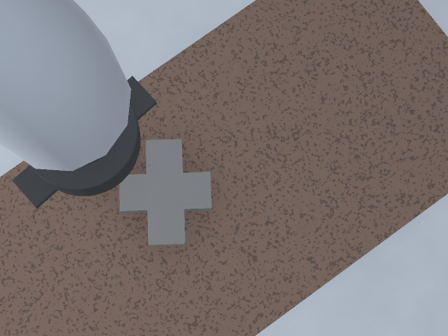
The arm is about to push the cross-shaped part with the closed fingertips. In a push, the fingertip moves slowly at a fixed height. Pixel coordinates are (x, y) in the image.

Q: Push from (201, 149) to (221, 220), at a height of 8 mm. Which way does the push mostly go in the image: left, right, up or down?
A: down

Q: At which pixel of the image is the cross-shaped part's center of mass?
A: (165, 192)

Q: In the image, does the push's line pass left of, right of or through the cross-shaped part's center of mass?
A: Right of it

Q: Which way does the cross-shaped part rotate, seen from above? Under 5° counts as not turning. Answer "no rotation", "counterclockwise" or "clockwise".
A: clockwise
